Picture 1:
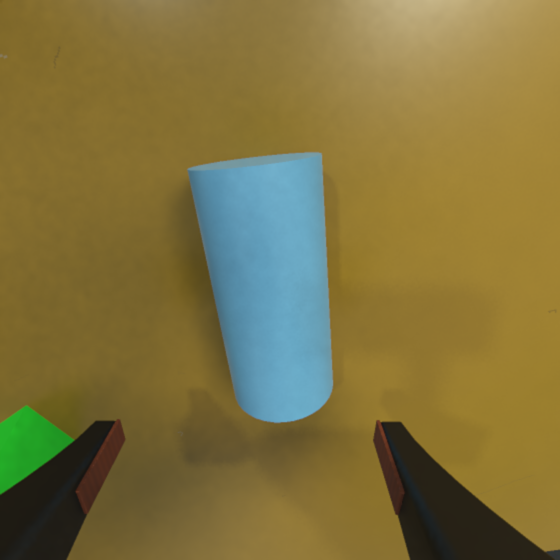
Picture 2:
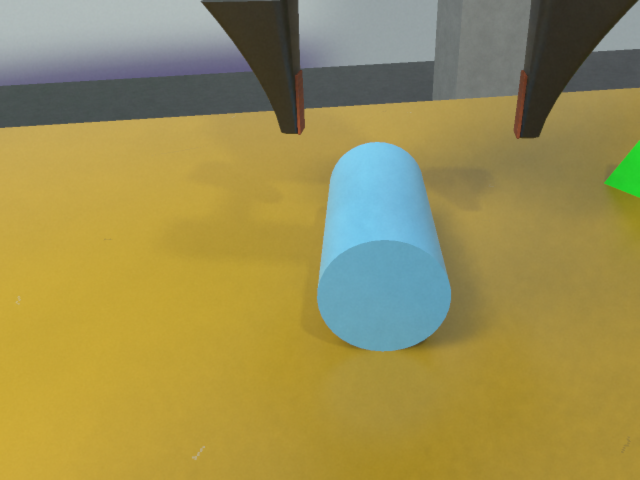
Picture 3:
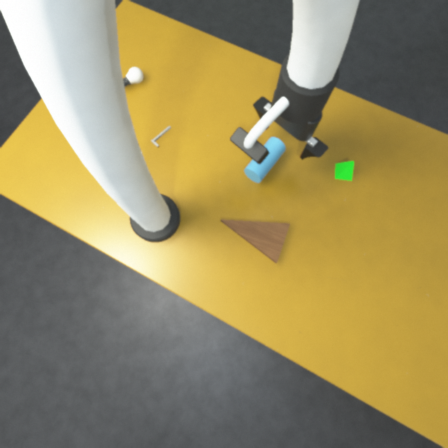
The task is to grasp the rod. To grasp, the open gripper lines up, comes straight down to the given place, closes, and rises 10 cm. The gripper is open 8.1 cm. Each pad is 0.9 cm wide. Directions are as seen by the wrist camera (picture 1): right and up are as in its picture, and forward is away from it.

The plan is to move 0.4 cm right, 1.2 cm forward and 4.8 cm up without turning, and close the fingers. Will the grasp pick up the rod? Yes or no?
Yes

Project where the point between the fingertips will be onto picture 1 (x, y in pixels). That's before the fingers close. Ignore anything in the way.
(263, 280)
